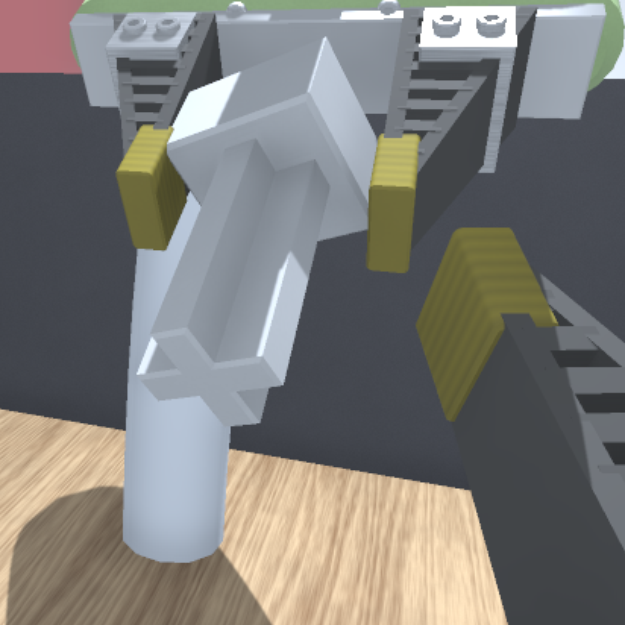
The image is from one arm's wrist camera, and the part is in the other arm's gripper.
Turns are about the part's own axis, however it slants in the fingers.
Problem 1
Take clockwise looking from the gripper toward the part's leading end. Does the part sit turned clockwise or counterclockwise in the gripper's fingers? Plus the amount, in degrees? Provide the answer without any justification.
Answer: Clockwise, 23.6°
